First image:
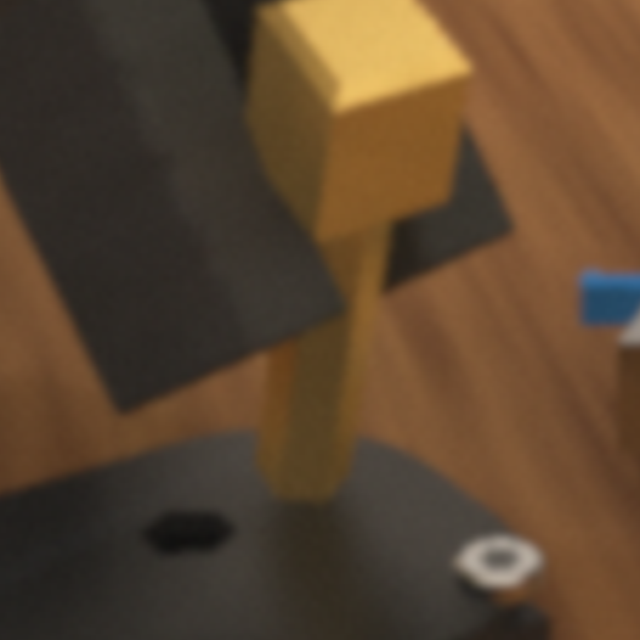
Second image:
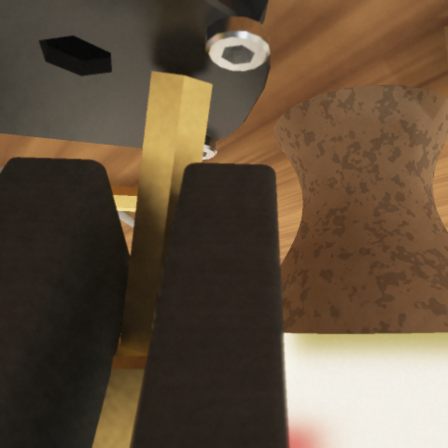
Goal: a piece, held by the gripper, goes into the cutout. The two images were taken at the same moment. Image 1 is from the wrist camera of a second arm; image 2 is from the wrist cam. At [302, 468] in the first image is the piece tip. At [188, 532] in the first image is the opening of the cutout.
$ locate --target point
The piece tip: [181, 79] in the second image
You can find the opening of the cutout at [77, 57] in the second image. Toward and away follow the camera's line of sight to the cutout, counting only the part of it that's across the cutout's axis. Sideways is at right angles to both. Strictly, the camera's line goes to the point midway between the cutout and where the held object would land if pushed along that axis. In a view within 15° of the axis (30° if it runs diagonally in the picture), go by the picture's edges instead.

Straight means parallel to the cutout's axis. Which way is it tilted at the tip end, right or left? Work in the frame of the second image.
right
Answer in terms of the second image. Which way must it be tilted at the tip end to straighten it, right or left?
left
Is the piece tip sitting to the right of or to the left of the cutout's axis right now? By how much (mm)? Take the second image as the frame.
right, 10.4 mm
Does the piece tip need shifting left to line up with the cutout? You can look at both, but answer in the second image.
yes
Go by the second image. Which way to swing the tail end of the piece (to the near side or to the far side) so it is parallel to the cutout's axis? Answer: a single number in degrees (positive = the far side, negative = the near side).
-23
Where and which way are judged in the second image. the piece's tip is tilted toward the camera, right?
yes
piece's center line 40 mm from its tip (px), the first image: [359, 75]
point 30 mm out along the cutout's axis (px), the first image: [157, 154]
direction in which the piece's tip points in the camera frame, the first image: [-0.16, 0.60, 0.78]
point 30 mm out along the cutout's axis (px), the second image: [50, 356]
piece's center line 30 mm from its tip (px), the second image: [148, 338]
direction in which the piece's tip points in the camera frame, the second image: [0.17, -0.98, -0.15]
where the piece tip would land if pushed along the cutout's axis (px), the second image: [181, 67]
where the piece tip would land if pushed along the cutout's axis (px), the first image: [303, 486]
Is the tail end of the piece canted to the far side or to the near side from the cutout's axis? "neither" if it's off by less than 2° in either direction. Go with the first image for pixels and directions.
near side
